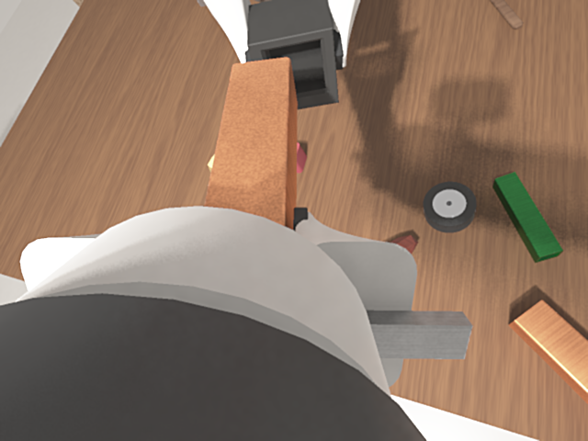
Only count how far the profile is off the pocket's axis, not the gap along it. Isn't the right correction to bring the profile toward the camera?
No
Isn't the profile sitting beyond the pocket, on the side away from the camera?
No
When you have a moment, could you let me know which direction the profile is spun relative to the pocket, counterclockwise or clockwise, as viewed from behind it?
Clockwise
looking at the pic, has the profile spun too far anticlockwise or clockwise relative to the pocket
clockwise
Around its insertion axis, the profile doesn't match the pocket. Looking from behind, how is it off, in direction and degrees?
Clockwise by 2°
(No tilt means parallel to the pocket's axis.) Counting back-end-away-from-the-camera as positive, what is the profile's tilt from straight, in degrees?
-2 degrees
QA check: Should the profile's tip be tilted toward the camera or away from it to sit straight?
The tip should be tilted 2° toward the camera.
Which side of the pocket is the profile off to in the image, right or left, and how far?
Left, 17.5 mm
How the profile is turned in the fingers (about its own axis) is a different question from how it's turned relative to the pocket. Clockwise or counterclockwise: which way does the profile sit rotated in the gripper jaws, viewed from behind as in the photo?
Counterclockwise
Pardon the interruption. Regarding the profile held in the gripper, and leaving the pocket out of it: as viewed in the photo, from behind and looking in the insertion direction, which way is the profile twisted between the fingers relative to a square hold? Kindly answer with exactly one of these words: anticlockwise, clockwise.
anticlockwise
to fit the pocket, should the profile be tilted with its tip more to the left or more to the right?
left
